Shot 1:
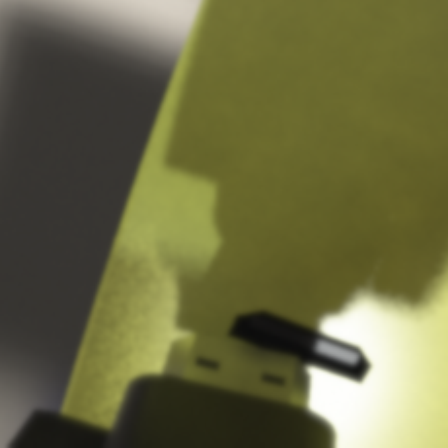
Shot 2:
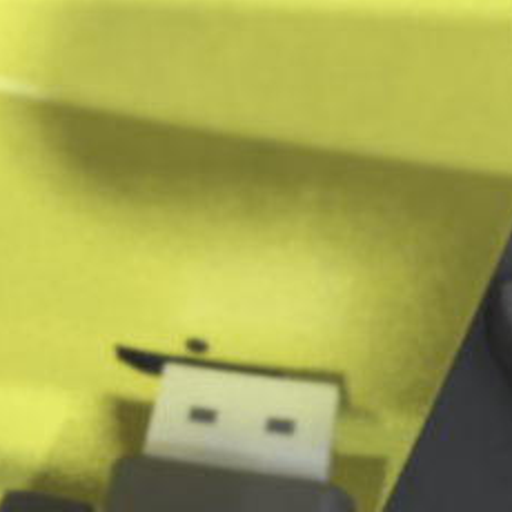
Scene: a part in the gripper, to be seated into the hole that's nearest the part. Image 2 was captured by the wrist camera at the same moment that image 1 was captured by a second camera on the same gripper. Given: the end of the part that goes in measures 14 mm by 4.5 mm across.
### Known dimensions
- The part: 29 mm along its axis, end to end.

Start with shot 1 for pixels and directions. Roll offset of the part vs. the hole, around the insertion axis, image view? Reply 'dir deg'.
ccw 8
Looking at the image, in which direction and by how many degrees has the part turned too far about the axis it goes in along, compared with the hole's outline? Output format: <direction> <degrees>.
counterclockwise 8
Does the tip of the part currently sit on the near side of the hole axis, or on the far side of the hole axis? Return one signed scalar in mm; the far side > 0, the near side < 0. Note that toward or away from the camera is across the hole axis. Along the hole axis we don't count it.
2
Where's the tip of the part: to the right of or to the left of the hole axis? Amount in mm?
left, 5 mm
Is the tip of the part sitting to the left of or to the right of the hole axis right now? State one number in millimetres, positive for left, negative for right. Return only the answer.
5
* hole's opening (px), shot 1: (303, 345)
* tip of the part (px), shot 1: (241, 360)
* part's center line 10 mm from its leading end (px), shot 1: (227, 430)
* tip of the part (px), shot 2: (253, 385)
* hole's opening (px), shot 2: (197, 372)
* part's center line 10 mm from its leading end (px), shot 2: (232, 496)
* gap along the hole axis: 2 mm
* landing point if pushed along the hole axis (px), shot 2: (256, 365)
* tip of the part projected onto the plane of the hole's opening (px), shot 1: (245, 348)
